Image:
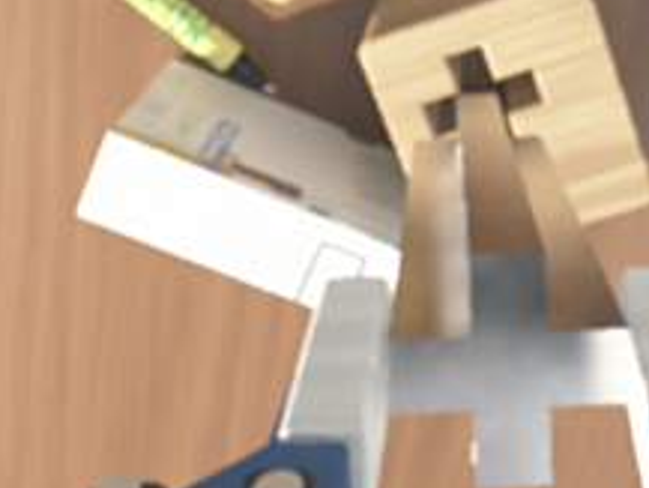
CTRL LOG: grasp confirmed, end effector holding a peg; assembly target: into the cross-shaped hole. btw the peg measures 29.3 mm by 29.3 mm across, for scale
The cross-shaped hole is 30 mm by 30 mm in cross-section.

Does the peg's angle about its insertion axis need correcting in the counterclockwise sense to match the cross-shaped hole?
Yes.

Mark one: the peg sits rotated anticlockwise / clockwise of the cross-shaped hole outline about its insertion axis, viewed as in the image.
clockwise

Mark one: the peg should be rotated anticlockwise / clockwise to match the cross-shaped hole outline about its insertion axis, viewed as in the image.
anticlockwise

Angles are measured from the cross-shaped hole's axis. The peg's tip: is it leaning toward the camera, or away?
away

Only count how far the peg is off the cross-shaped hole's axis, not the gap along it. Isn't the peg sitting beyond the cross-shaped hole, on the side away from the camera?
Yes

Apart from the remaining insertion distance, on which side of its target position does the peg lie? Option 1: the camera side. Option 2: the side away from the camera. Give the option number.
2

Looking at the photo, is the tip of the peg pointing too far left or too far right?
It's pointing too far left.
